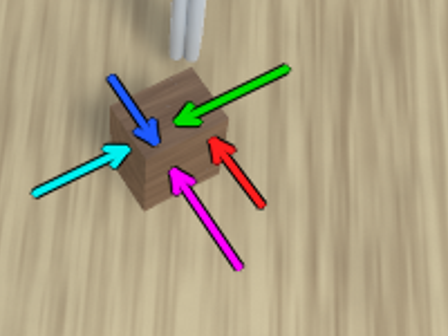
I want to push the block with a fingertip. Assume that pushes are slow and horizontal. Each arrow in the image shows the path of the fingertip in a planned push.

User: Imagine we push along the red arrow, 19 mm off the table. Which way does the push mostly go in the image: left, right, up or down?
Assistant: up

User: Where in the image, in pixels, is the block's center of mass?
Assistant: [167, 141]

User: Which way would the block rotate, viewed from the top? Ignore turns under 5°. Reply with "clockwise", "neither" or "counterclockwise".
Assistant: counterclockwise
